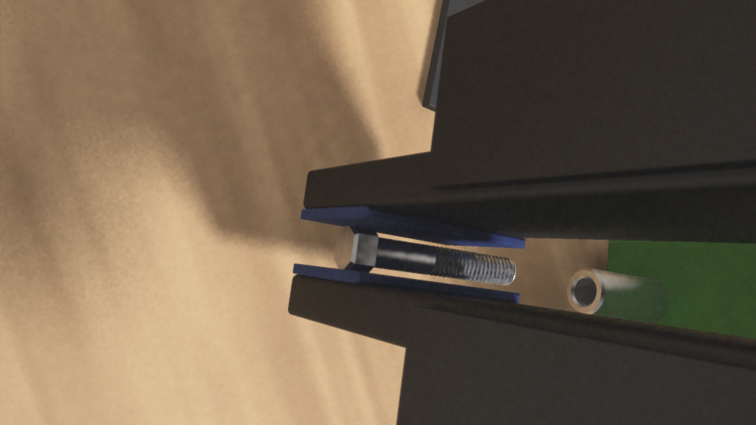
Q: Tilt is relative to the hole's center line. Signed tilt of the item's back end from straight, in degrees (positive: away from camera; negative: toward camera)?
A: +5°
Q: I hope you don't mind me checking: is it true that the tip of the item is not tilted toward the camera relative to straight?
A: No
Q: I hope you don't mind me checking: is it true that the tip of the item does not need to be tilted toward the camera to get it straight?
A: Yes
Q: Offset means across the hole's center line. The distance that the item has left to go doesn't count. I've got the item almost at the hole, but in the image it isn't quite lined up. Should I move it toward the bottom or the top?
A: bottom
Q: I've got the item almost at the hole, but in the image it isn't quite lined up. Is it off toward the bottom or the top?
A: top
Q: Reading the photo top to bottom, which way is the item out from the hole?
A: Toward the top
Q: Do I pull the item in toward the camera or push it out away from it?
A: Push it out away from the camera, 2.1 mm.
